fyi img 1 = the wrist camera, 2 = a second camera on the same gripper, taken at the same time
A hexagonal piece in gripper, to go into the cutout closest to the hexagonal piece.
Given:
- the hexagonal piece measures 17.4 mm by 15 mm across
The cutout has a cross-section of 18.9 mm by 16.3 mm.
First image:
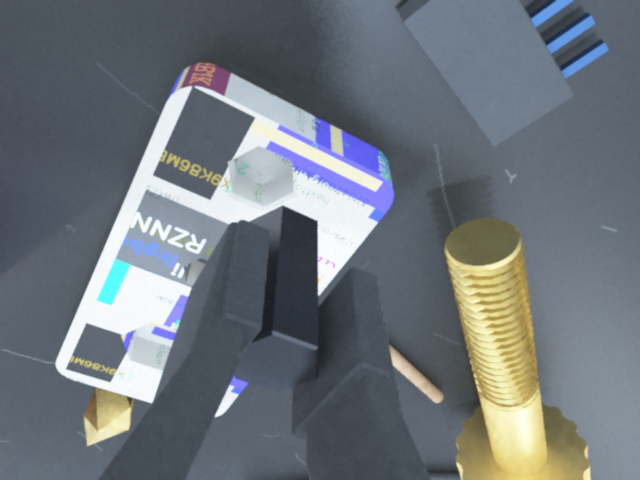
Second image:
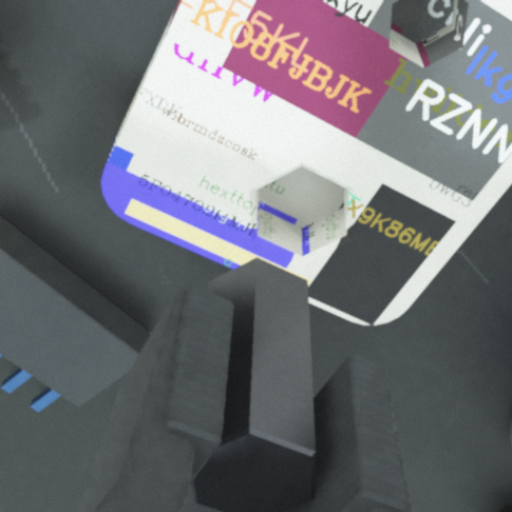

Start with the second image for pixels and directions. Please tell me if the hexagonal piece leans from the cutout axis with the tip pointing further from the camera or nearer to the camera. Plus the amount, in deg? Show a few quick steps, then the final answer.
If it were straight, the hexagonal piece would be seen about 38° from end-on
It's seen about 37° from end-on
Its back end leans 38 - 37 = 1° nearer to the camera, so its tip points further from the camera
Answer: 1° further

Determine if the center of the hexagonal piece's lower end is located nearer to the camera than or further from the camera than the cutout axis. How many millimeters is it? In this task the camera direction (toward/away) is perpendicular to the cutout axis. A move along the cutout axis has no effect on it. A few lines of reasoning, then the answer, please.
The second image: tip at (259, 301), cutout at (302, 216)
The first image: tip at (284, 234), cutout at (261, 179)
Let g be the gap along the axis, d the offset away from the second image's camera, and s the offset to the right in the second image
s ≈ -7.0 mm
In the second image it looks 13.0 mm out along the axis: 0.52 g + 0.85 d + 0.04 s = 13.0
In the first image it looks 11.4 mm out along the axis: 0.56 g - 0.82 d + 0.13 s = 11.4
Solving: g = 23.7 mm, d = 1.1 mm
Answer: 1.1 mm further

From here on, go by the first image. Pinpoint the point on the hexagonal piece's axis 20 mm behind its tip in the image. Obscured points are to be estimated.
(279, 300)

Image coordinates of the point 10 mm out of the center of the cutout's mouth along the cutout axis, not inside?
(258, 202)

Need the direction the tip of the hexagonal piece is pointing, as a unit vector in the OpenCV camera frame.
[0.00, -0.65, 0.76]

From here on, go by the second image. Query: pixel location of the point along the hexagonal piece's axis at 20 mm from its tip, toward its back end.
(255, 391)

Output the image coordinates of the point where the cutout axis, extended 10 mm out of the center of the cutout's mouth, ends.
(303, 247)

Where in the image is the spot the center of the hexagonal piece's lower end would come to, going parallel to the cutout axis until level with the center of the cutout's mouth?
(262, 220)

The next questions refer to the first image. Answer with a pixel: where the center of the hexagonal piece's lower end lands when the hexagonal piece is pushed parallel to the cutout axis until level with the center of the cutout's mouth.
(288, 176)
